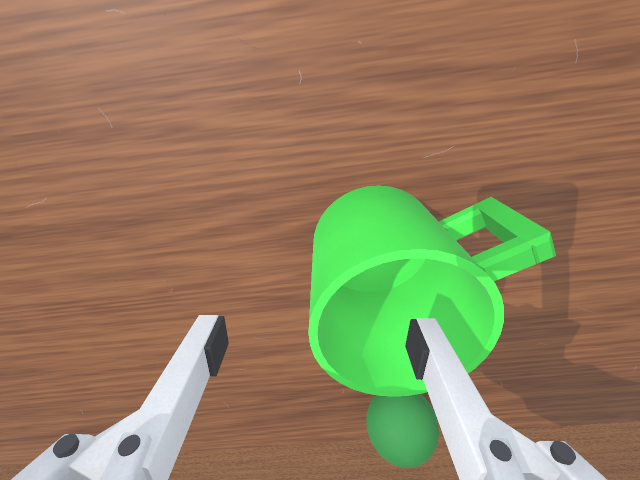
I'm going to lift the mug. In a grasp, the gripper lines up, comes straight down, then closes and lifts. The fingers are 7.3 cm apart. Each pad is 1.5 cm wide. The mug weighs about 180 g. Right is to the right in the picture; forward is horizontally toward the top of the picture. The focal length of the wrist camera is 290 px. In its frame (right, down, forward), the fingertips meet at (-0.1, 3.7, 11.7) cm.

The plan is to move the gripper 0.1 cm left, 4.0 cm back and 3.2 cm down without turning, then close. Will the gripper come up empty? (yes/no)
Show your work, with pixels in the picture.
Open fingertips: (252, 343) and (381, 345)
Their height above the table: 4.1 cm
Way in: a finger hits the mug at (399, 393).
Answer: yes
